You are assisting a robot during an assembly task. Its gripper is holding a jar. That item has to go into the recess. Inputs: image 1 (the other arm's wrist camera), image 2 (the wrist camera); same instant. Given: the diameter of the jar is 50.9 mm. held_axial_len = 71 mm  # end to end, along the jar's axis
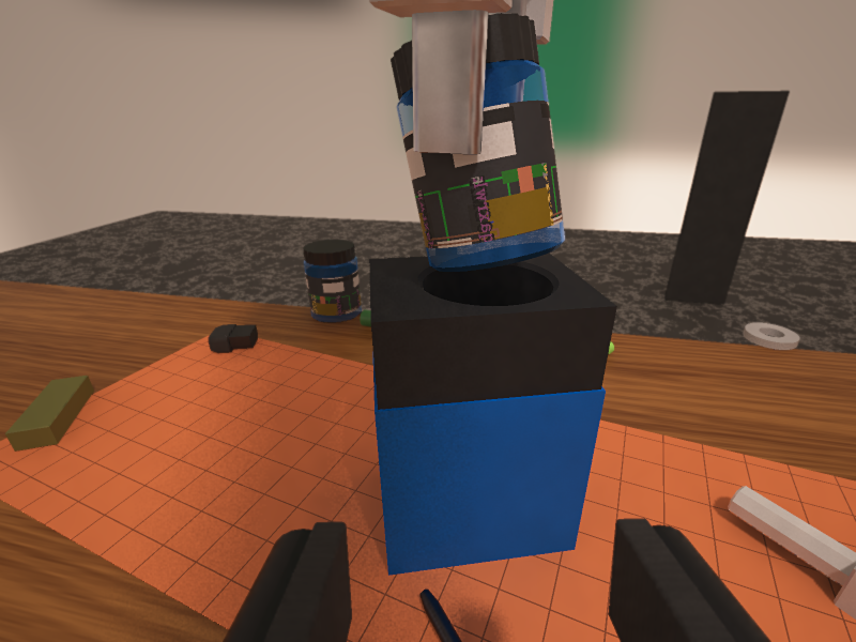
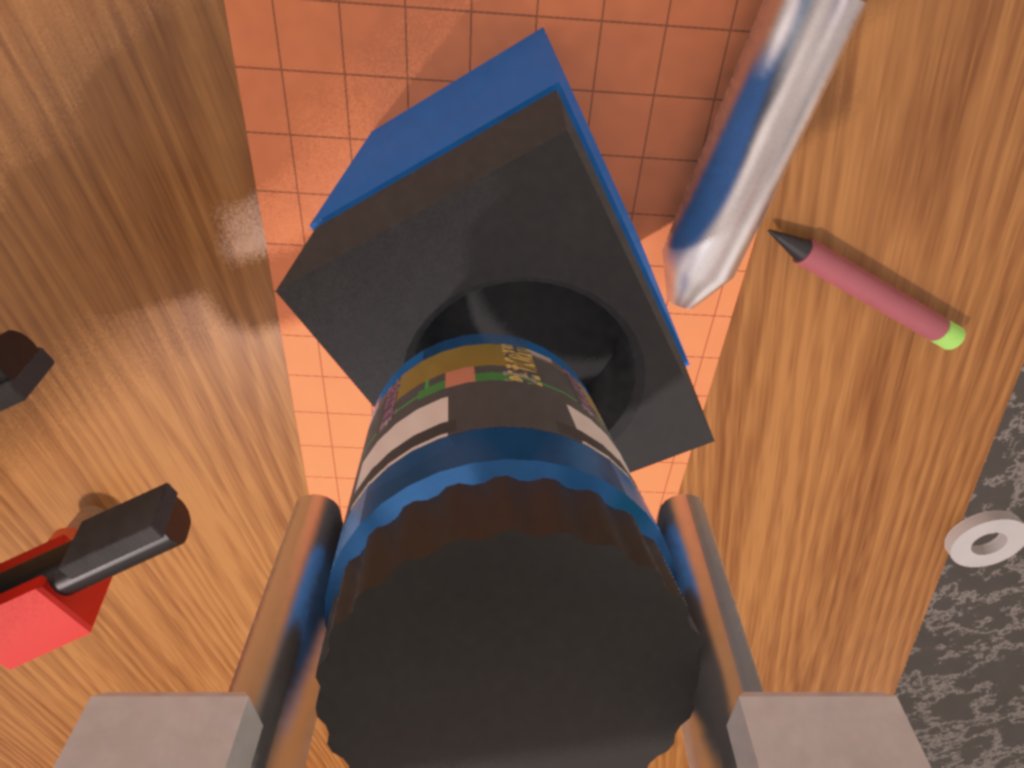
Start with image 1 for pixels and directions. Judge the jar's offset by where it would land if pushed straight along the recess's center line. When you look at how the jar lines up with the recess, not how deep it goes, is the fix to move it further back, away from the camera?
Yes

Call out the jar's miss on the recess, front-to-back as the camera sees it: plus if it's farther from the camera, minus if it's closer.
-10 mm

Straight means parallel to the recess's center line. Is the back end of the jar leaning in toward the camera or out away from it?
away

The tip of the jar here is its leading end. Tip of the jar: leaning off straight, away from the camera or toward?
Toward

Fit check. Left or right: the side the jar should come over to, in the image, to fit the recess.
Left

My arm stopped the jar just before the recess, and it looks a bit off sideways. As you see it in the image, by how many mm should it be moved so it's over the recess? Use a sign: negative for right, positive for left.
+3 mm

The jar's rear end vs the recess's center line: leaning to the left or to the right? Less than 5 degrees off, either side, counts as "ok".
left

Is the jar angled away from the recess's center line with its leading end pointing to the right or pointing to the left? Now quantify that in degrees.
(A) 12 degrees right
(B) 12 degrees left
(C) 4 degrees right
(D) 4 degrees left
A
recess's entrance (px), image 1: [487, 278]
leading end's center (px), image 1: [496, 256]
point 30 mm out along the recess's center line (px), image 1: [490, 204]
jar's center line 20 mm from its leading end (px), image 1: [487, 202]
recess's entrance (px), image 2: [524, 386]
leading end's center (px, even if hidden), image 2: [484, 438]
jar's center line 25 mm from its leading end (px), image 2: [491, 497]
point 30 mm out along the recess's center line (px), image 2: [526, 474]
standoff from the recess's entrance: 13 mm
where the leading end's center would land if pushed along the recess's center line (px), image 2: [486, 404]
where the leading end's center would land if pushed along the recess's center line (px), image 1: [494, 287]

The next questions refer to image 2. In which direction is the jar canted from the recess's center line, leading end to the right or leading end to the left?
left

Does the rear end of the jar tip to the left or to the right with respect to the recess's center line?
right
